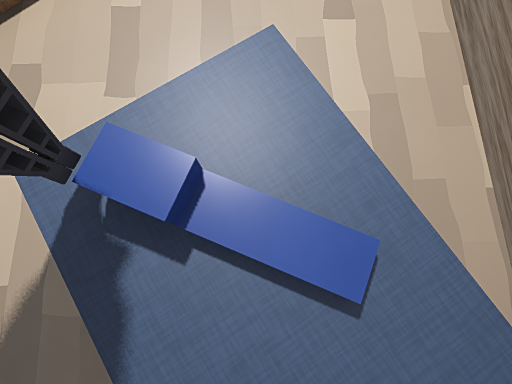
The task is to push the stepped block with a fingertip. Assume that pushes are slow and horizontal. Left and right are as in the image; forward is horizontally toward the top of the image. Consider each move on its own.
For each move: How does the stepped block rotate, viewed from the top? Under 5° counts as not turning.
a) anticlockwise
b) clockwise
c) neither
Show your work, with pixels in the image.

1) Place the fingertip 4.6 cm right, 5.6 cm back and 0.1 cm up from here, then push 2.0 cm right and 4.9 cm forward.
Center of mass: (209, 205)
Path: (134, 270) to (181, 175)
Looking along the push, its line passes 1.8 cm left of the center of mass.
Pushing on the left turns it clockwise.
Answer: b

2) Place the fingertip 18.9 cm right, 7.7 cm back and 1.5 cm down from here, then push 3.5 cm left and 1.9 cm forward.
Center of mass: (209, 205)
Path: (409, 311) to (341, 274)
Looking along the push, its line passes 0.2 cm right of the center of mass.
That leaves almost no lever to turn it.
Answer: c
